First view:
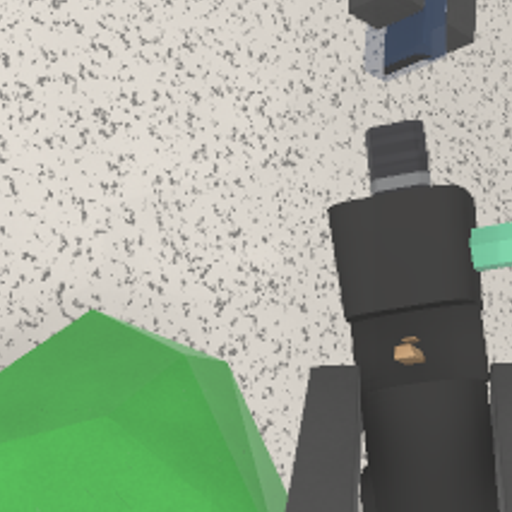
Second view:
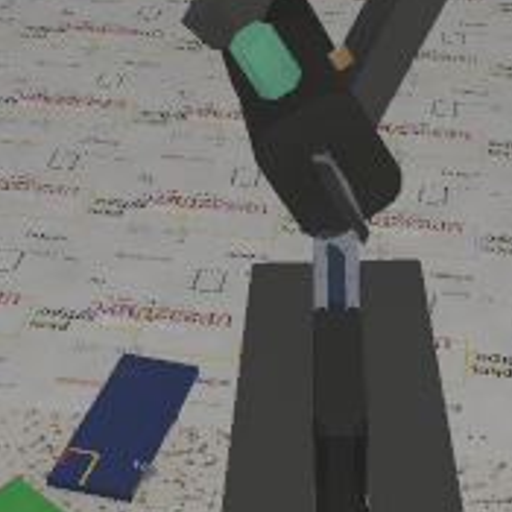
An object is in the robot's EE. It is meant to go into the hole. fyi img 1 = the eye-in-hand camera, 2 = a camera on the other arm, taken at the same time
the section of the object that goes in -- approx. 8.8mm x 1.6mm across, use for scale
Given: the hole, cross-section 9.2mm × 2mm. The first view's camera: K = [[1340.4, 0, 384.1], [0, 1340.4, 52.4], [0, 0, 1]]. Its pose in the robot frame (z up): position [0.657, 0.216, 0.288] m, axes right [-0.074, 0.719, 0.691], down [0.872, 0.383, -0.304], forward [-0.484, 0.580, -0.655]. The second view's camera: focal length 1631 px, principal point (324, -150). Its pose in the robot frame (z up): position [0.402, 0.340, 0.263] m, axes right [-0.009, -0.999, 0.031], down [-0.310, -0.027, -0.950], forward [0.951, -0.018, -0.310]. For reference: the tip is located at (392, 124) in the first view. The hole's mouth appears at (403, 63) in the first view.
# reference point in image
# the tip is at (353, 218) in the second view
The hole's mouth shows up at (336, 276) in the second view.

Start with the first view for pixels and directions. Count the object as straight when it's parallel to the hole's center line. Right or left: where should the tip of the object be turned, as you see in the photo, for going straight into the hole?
right
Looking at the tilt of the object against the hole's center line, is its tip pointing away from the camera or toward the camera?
toward
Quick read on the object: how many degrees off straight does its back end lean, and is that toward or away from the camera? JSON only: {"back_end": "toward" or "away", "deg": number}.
{"back_end": "away", "deg": 9.3}
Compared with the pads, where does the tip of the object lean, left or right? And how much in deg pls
left, 5.5°
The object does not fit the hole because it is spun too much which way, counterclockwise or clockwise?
clockwise
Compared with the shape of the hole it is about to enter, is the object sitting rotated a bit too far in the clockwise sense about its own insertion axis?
Yes
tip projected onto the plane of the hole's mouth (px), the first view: (395, 57)
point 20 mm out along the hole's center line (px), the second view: (334, 181)
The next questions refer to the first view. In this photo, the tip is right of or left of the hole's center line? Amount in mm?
left, 1.3 mm
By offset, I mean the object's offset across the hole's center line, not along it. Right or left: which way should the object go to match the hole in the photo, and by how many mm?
Right, 1.3 mm
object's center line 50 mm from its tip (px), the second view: (269, 34)
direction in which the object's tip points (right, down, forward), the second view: [0.23, 0.34, -0.91]
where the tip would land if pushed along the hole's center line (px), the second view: (355, 274)
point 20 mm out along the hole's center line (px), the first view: (398, 186)
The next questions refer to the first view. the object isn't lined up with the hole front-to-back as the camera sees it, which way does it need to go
back, away from the camera
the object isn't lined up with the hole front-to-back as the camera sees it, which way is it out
forward, toward the camera
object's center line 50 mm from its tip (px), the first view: (435, 492)
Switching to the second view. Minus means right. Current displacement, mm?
-2.1 mm
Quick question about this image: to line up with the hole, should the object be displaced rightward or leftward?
It should be displaced leftward.
